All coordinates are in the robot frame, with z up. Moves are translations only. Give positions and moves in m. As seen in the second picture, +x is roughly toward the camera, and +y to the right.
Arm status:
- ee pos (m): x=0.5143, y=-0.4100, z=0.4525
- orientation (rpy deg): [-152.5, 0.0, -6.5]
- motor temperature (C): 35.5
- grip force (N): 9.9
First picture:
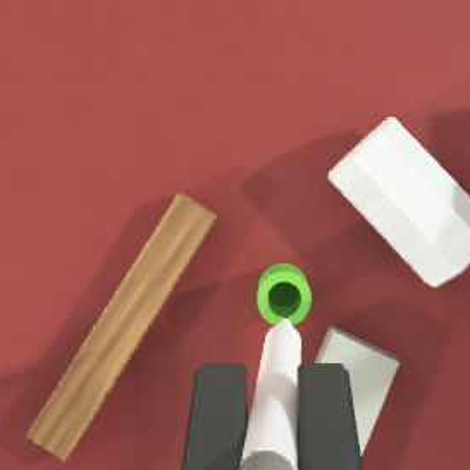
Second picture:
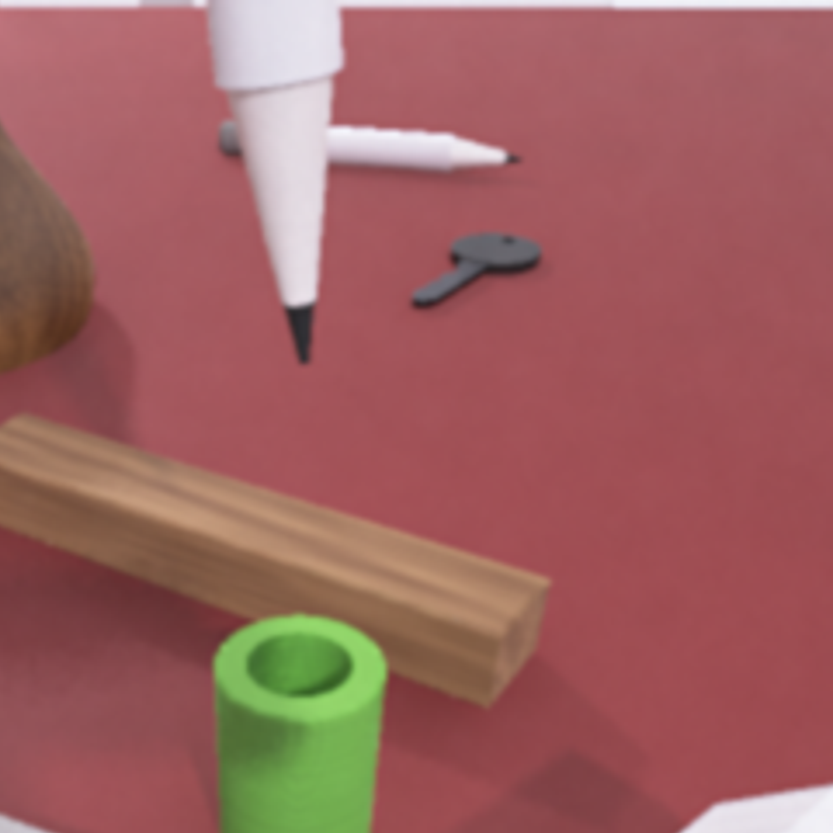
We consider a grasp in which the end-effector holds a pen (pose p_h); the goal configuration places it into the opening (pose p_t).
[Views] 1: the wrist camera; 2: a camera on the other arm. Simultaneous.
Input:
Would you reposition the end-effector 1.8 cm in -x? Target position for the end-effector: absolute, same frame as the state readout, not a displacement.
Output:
x=0.4963, y=-0.4100, z=0.4525

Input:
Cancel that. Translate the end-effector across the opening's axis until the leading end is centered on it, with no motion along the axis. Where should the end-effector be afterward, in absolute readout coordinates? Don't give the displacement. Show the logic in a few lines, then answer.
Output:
Now at x=0.5143, y=-0.4100, z=0.4525
Move by x=0.0001, y=0.0004, z=0.0000
x: 0.5143 + 0.0001 = 0.5144
y: -0.4100 + 0.0004 = -0.4096
z: 0.4525 + 0.0000 = 0.4525
Answer: x=0.5144, y=-0.4096, z=0.4525
